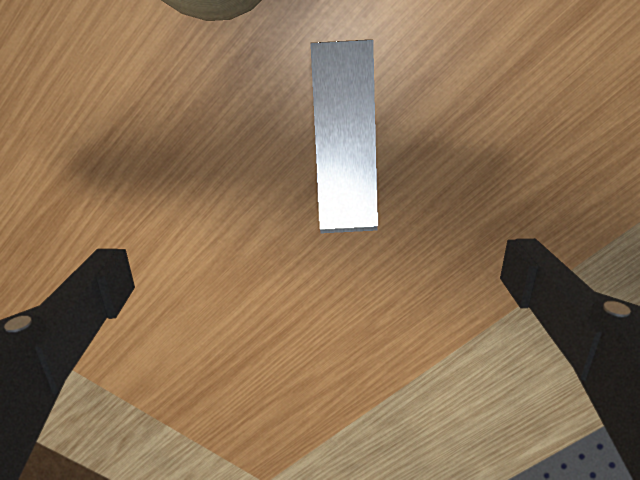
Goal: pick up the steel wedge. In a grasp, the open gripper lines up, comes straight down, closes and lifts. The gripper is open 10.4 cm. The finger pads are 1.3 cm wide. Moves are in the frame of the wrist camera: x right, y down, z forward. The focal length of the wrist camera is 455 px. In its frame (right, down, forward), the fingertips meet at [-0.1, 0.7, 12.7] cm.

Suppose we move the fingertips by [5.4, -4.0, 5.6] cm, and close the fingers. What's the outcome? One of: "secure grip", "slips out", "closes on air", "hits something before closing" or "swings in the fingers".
hits something before closing

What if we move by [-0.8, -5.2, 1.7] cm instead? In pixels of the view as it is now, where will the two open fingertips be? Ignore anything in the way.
[126, 101] and [455, 94]

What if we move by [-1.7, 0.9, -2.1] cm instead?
[18, 313] and [464, 302]
